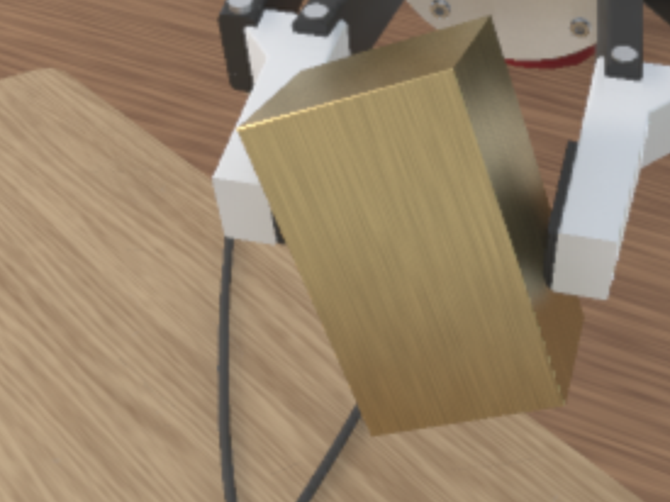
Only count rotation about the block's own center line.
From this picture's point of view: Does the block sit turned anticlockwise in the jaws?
Yes

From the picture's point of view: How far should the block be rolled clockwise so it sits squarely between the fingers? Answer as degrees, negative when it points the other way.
23

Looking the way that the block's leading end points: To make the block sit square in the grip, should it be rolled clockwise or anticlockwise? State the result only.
Anticlockwise
